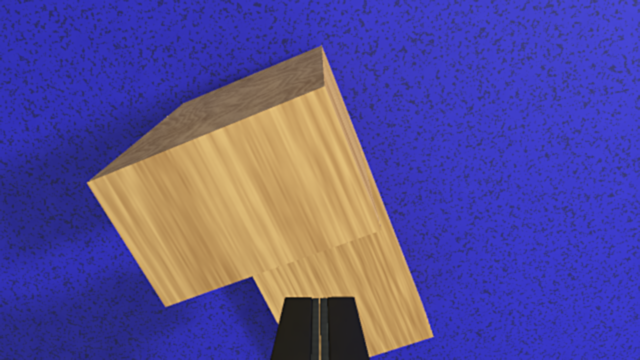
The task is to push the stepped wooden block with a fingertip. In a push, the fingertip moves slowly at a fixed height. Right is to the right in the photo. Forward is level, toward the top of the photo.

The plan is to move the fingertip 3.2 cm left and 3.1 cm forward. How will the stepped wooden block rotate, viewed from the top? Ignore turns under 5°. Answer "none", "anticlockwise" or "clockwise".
clockwise

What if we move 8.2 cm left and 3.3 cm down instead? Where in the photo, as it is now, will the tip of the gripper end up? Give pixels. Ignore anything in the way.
(56, 264)

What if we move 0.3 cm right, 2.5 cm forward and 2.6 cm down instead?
(331, 198)

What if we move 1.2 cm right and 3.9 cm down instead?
(355, 254)

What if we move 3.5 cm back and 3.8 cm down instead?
(319, 341)
